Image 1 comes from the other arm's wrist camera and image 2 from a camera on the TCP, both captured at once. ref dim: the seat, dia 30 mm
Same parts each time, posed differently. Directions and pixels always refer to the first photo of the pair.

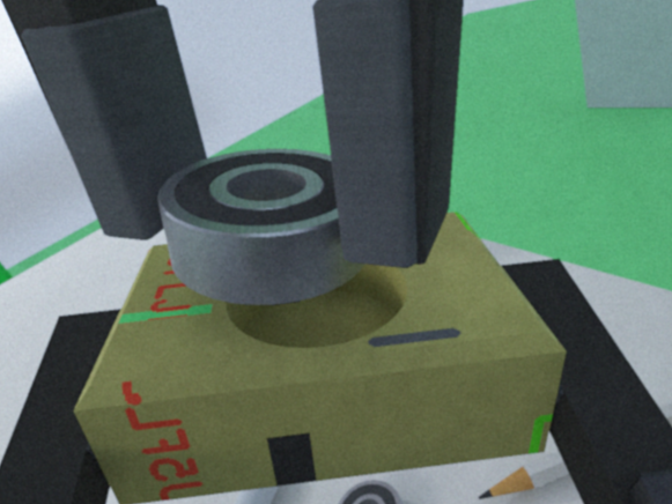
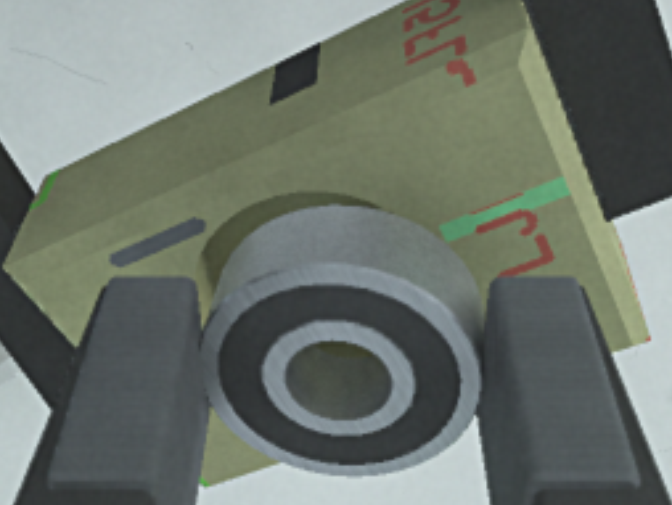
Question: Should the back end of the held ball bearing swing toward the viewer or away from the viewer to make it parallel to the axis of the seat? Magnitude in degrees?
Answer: away, 3 degrees
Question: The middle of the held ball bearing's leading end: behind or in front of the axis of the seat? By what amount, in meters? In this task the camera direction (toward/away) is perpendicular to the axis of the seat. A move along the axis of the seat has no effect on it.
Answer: in front, 0.003 m
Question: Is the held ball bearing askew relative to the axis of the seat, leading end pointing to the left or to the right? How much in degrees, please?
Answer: left, 4 degrees
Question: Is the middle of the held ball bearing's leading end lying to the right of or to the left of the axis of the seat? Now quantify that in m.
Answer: left, 0.006 m
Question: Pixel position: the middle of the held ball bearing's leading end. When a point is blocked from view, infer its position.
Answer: [271, 246]
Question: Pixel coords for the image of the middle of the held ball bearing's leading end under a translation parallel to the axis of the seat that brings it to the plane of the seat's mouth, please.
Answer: [280, 303]

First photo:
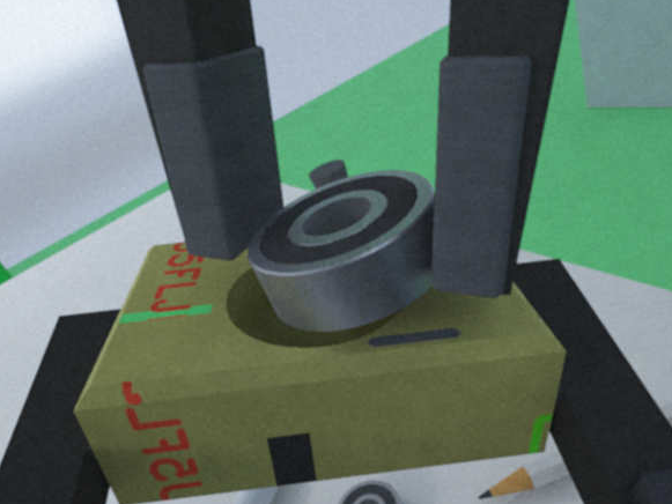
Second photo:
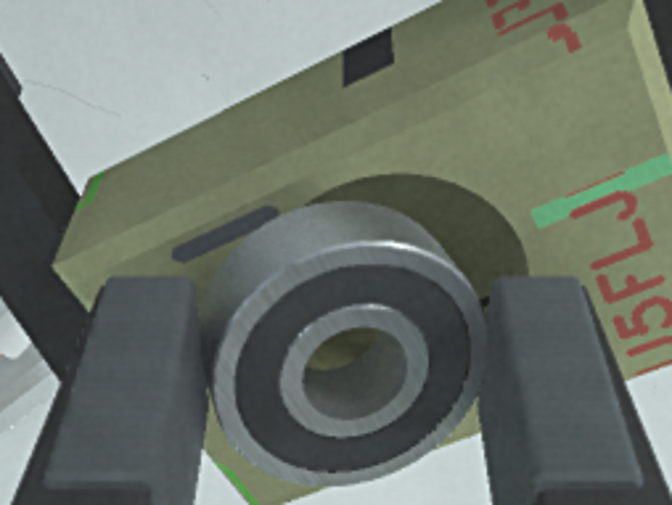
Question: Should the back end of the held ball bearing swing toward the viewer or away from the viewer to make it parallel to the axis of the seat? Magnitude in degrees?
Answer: toward, 1 degree
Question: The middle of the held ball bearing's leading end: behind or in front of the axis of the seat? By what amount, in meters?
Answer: in front, 0.002 m
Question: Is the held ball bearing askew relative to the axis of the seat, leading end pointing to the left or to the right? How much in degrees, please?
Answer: right, 16 degrees
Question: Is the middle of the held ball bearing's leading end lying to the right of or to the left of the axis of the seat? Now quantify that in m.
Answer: right, 0.007 m
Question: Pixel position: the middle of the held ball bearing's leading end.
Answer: [357, 269]
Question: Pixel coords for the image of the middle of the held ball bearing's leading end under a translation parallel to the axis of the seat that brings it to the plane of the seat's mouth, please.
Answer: [359, 291]
